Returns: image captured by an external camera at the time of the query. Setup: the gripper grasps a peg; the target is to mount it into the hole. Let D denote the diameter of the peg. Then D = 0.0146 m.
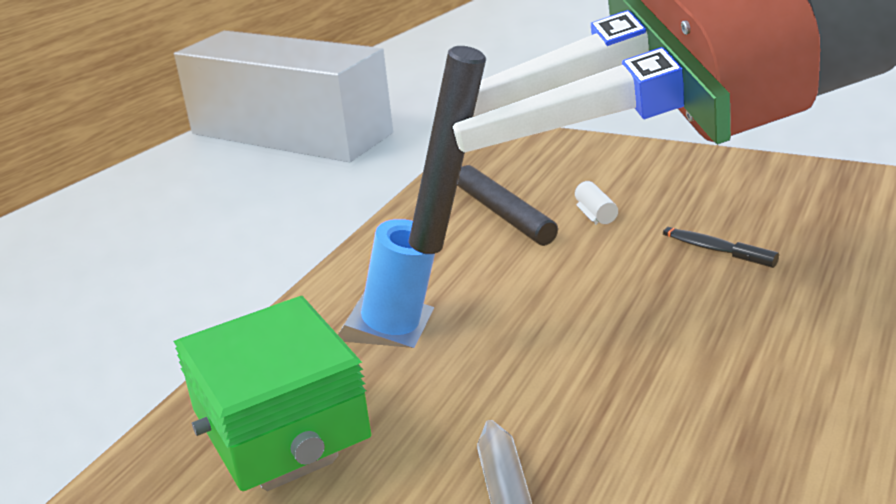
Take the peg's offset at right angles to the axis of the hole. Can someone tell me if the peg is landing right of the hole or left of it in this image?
It's landing right of it.
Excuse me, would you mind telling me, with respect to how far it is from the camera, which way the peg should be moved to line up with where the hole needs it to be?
Farther from the camera
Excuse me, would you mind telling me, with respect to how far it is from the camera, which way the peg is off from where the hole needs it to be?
Too near the camera
